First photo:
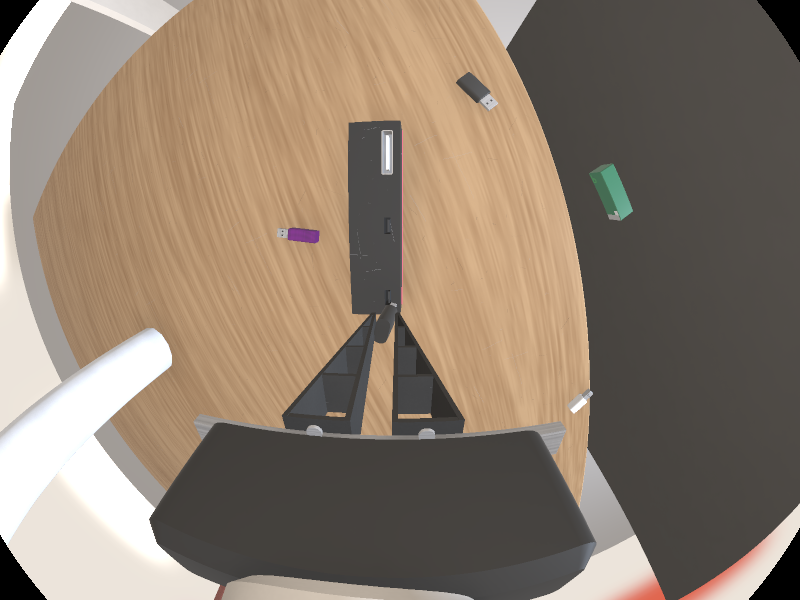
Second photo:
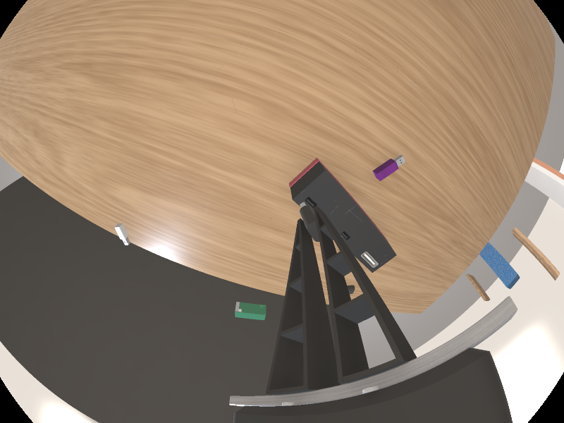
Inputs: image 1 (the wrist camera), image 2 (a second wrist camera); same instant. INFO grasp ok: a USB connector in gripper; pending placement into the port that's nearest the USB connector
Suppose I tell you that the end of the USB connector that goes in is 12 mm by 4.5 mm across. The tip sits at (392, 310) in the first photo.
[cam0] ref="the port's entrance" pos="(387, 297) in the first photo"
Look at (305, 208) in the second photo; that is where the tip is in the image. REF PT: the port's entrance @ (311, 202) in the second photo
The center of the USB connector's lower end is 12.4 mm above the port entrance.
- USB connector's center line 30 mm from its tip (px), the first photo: (384, 326)
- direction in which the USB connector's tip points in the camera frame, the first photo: [0.16, -0.30, 0.94]
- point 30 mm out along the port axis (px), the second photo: (317, 220)
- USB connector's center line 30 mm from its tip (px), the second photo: (313, 226)
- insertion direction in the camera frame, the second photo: [-0.03, -0.49, 0.87]
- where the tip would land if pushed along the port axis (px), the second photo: (303, 201)
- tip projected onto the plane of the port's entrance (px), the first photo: (393, 305)
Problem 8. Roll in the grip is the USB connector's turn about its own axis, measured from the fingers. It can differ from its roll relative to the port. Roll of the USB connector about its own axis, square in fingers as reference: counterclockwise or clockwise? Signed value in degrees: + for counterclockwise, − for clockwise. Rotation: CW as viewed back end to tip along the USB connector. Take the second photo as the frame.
-14
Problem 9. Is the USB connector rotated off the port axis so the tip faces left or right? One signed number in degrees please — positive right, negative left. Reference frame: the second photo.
-5
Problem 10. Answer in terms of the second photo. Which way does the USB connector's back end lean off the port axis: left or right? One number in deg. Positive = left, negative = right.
-5
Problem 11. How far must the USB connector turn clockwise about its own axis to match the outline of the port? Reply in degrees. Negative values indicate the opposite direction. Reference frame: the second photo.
-14
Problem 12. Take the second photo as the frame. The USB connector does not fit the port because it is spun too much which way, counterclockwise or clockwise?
clockwise
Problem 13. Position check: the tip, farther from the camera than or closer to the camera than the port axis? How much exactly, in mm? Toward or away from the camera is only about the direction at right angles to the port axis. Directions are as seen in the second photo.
closer, 3 mm
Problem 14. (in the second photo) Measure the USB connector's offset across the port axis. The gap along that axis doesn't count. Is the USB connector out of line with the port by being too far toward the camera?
Yes
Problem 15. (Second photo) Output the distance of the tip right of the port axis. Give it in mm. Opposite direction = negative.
-7
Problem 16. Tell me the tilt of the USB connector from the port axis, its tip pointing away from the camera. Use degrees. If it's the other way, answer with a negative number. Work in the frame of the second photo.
3
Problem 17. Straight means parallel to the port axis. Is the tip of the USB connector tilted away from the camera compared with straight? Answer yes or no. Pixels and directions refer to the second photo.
yes
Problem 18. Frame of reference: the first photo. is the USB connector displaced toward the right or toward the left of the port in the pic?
toward the right
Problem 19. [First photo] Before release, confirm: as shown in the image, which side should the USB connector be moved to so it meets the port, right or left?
Left
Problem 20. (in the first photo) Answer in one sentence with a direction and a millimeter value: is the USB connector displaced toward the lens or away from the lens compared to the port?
It is displaced 5 mm away from the lens.
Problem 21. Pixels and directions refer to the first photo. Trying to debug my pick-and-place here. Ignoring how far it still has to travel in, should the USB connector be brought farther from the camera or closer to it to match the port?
Closer
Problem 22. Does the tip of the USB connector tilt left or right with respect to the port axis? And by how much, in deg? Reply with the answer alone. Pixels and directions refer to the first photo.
right, 6°
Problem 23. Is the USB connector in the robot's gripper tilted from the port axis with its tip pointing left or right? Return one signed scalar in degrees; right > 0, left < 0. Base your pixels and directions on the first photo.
6
